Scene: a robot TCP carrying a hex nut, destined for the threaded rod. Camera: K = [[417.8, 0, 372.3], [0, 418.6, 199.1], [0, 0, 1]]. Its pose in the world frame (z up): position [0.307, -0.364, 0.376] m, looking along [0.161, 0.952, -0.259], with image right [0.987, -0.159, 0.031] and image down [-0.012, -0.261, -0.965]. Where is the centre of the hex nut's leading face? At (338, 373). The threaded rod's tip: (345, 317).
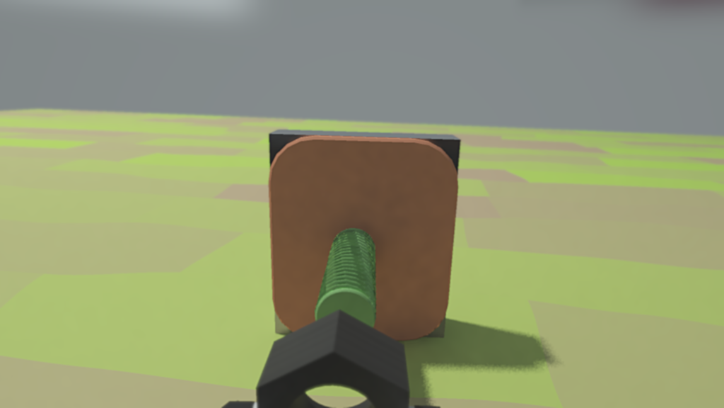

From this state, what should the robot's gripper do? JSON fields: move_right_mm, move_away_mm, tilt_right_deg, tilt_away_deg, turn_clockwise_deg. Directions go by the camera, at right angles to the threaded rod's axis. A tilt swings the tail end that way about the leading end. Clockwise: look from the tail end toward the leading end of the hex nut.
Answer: {"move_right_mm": 0.0, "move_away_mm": 0.1, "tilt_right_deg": 0, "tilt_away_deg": 0, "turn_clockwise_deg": 0}
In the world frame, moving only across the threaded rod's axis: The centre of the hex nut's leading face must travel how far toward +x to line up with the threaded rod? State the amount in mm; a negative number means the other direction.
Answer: 0
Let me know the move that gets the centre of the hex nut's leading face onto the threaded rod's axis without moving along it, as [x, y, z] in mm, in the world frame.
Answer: [0.0, 0.0, -0.1]
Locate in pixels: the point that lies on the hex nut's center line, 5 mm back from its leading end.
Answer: (336, 397)
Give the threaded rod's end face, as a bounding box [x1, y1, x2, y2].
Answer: [315, 290, 375, 344]
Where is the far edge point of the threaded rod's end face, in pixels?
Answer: (342, 344)
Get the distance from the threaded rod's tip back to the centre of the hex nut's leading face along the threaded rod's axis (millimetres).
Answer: 16 mm
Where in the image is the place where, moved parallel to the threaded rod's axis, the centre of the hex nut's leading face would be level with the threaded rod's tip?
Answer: (345, 317)
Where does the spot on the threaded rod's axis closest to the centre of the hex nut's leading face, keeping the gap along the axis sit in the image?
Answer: (338, 374)
